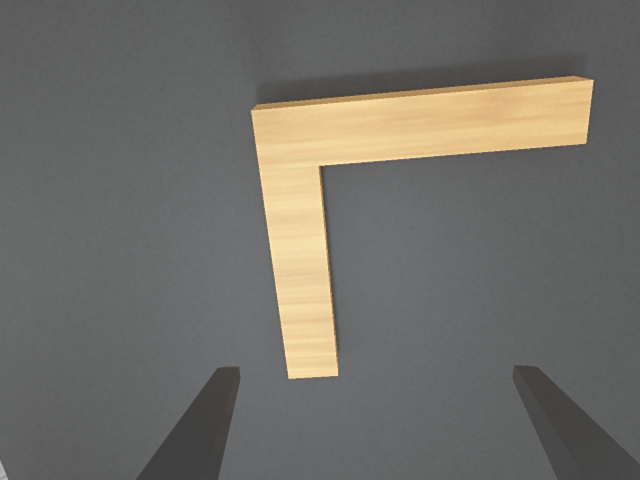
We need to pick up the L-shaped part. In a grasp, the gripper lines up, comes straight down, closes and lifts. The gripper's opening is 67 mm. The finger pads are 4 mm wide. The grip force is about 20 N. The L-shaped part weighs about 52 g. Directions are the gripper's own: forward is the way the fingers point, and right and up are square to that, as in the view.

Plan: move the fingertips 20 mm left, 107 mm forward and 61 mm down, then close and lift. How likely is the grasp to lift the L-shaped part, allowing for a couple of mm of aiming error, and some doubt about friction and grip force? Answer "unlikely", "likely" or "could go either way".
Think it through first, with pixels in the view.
Open fingertips: (245, 337) and (382, 336)
Their height above the table: 4 mm
Way in: clear.
The fingers overlap it by 12 mm from their tips.
Width at the pads: 23 mm
Once gripped, the pads press on it about 5° from head-on.
Weight: about 52 g
Center of mass: (362, 195), 78 mm horizontally from the middle of where it's gripped
The pads can hold that.
Answer: likely

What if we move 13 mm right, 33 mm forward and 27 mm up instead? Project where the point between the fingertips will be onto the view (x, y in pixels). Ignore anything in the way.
(414, 219)

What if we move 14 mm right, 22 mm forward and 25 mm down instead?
(412, 393)

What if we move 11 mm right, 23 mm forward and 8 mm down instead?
(405, 343)

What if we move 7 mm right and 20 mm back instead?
(416, 431)

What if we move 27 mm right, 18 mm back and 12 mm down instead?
(505, 468)

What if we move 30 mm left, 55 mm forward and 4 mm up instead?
(276, 261)

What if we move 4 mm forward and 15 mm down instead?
(373, 408)
